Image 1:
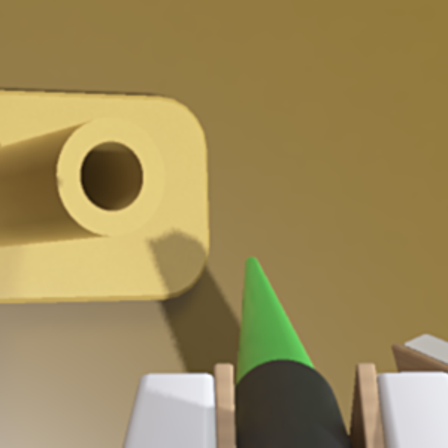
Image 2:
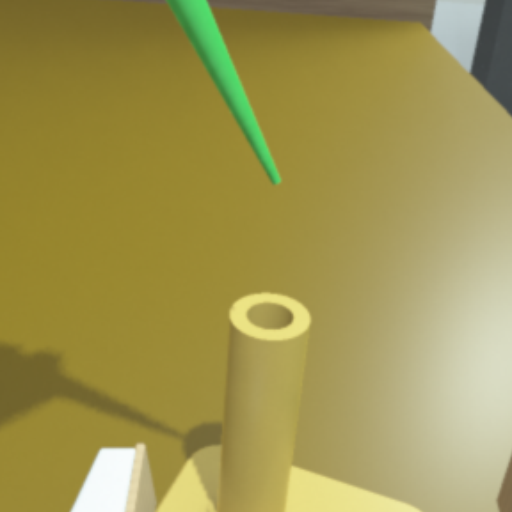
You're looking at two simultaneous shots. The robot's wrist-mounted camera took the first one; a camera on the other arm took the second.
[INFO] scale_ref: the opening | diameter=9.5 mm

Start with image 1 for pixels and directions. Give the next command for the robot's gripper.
Tilt the gripped nozzle's tail end 10 degrees up in the image and 27 degrees away from the camera, pivoting on its tip. Shift the gripped nozzle 12.6 mm up in the image and 1.3 mm towards the camera. Then push it straight in.
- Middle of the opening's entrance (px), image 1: (111, 176)
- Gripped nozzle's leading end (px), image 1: (251, 263)
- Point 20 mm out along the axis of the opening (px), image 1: (173, 164)
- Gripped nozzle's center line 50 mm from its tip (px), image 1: (278, 394)
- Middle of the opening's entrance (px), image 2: (270, 315)
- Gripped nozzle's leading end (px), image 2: (276, 181)
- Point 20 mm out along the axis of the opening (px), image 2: (278, 227)
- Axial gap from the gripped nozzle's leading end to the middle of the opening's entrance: 34.9 mm
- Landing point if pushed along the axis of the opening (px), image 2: (260, 354)
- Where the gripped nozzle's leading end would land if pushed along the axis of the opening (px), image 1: (130, 269)
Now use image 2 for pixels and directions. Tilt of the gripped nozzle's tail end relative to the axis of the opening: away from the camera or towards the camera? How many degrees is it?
Towards, 6 degrees
